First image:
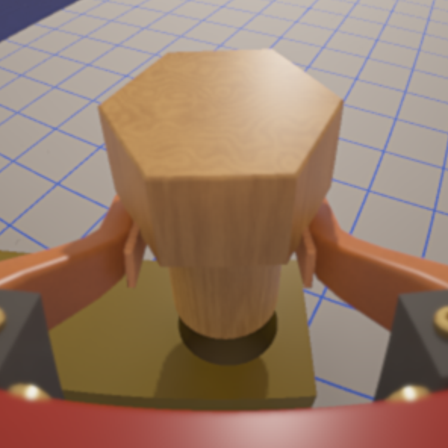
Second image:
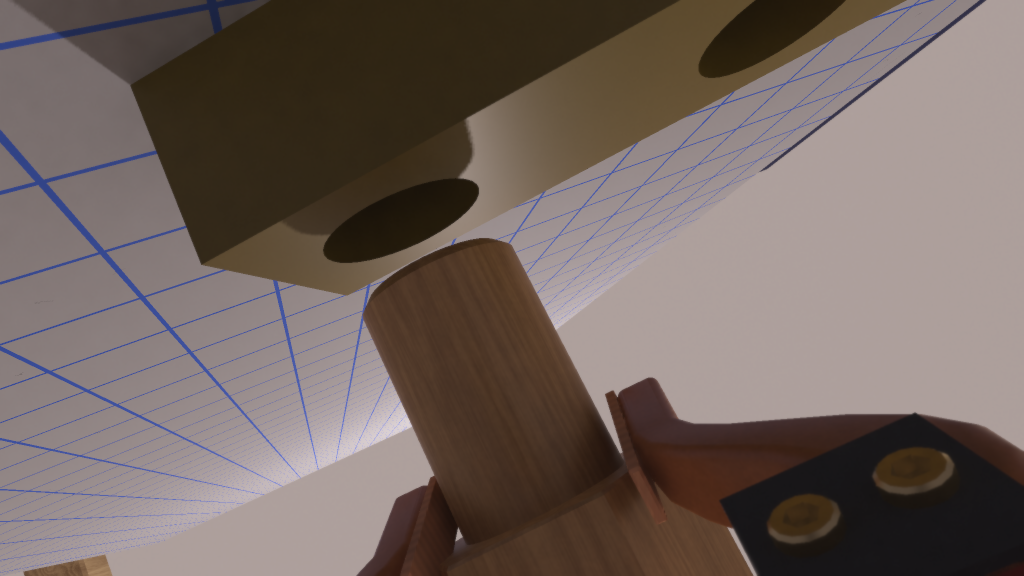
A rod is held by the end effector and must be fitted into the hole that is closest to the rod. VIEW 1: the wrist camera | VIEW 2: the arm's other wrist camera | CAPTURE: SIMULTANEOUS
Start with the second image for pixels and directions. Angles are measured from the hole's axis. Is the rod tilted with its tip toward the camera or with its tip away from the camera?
It's tilted 1.8° with its tip away from the camera.

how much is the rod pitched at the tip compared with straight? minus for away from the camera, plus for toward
-1.8°

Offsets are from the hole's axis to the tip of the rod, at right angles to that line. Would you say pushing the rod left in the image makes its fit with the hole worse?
No

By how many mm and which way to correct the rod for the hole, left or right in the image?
1 mm left

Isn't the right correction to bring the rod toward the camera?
Yes

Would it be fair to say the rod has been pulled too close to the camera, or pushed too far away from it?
pushed
